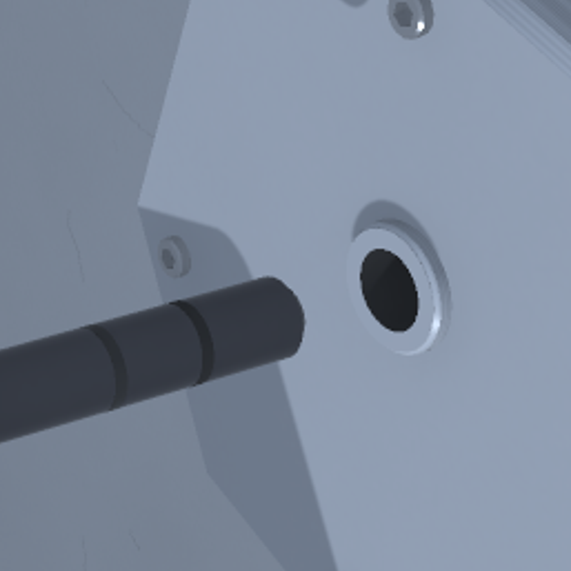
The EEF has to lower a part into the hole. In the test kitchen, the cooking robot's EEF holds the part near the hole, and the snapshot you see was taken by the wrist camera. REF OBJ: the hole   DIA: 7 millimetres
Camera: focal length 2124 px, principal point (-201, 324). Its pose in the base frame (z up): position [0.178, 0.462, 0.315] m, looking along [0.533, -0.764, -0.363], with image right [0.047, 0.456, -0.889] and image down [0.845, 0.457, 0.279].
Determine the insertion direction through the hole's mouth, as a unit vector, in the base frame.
[0.00, 0.00, -1.00]

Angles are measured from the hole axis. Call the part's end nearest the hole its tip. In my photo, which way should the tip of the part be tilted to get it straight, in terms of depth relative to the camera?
Toward the camera

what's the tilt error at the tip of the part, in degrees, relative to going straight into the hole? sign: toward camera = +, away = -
-2.1°

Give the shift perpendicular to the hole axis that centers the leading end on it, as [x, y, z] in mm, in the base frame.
[5.6, -5.4, 0.0]

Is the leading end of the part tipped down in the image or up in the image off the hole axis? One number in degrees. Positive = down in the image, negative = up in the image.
2.5

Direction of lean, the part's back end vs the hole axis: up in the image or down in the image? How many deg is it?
Up, 2.5°

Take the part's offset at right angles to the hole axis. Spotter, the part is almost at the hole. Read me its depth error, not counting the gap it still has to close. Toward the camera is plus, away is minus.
+8 mm

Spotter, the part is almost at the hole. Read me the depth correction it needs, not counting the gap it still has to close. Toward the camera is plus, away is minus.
-8 mm

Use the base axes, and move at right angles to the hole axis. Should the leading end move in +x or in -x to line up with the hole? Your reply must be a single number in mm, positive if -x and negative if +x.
-6

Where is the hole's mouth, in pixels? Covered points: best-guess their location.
(389, 290)

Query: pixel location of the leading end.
(285, 314)

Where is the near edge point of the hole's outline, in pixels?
(414, 281)

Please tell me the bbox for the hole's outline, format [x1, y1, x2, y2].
[360, 248, 418, 332]

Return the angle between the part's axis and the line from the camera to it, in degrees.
54.3°

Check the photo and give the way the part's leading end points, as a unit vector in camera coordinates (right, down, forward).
[0.89, -0.23, 0.39]

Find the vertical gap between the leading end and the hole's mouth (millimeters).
15 mm

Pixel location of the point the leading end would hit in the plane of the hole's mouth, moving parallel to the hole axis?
(443, 260)

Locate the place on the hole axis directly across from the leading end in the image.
(236, 343)
